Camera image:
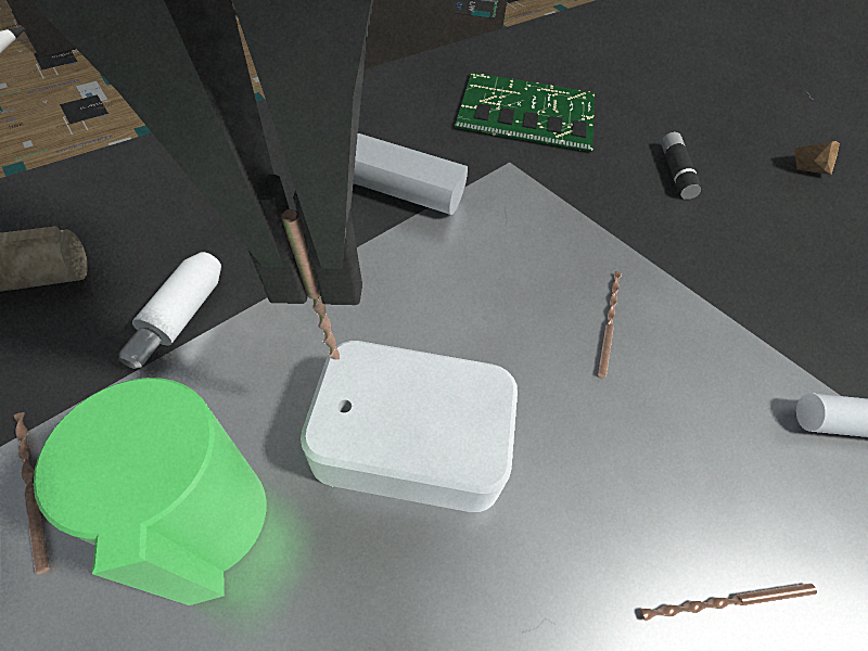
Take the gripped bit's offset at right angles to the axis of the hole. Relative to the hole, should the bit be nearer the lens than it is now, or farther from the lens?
Nearer

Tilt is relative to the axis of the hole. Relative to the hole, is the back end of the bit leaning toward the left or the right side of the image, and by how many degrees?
Toward the left side, 3 degrees

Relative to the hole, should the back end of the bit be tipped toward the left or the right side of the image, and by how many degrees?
Toward the right side, 3 degrees

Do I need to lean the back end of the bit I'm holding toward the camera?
No.

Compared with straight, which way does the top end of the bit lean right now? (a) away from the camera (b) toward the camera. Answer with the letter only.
b

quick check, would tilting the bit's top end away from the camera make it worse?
no
